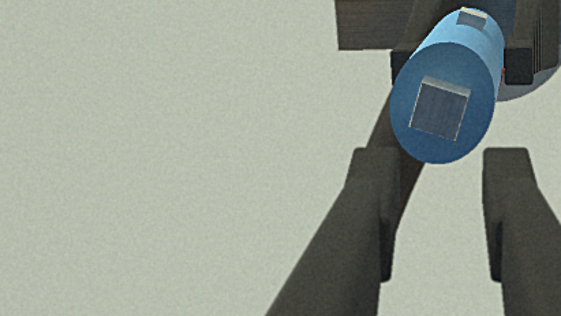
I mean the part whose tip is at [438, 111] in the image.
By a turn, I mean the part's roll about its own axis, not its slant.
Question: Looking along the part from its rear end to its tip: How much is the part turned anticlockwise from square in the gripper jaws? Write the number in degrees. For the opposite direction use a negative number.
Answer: 19
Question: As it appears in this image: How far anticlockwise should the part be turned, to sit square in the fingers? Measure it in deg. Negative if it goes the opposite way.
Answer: 19
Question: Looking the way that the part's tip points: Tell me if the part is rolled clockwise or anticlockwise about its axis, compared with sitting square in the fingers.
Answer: Anticlockwise
